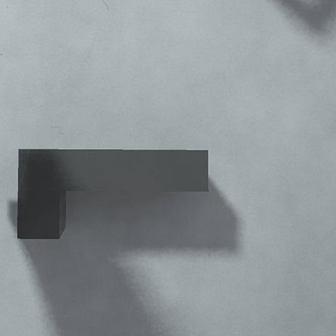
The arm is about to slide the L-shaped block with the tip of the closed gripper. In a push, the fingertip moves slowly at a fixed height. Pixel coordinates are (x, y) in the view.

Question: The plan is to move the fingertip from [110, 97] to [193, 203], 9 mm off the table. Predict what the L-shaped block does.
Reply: It slides, and turns clockwise by about 30° (seen from above).
